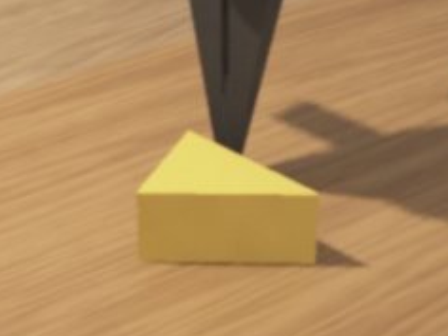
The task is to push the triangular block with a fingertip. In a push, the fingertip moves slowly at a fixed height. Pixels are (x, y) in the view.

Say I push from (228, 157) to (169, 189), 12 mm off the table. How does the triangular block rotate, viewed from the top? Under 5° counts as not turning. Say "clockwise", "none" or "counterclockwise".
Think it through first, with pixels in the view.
In the view, it goes mostly left.
The center of mass is at (213, 205). Projected to the push's height, it's at (213, 214).
The push's line passes above the center of mass.
Pushing left, above the center of mass, turns it counterclockwise.
Answer: counterclockwise
